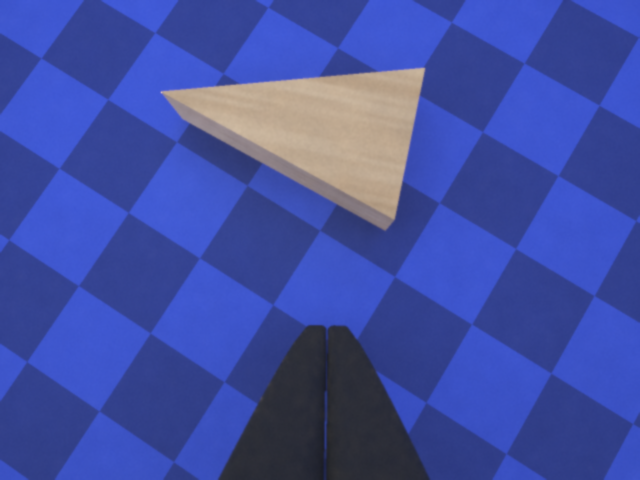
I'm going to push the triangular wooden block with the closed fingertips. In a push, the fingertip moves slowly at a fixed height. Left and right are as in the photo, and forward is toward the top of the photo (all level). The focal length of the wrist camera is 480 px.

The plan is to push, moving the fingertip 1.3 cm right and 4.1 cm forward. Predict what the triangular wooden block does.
It slides, and turns counterclockwise by about 30° (seen from above).
